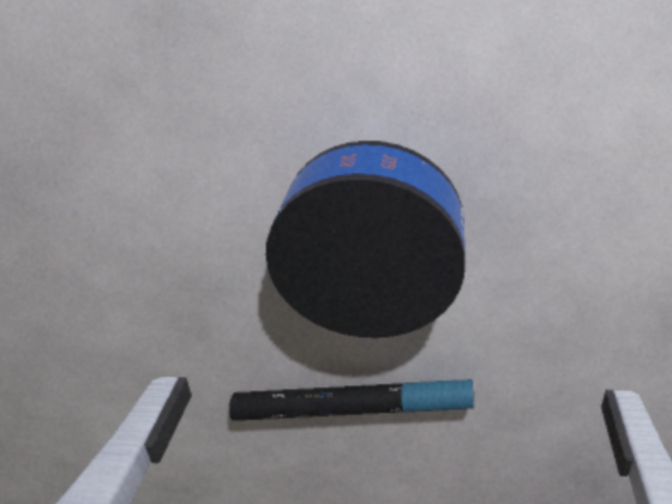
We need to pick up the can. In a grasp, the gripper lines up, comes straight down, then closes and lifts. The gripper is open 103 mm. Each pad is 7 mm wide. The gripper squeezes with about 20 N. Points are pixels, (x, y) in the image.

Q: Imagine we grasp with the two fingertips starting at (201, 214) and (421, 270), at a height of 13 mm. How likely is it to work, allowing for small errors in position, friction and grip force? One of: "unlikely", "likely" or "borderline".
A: unlikely
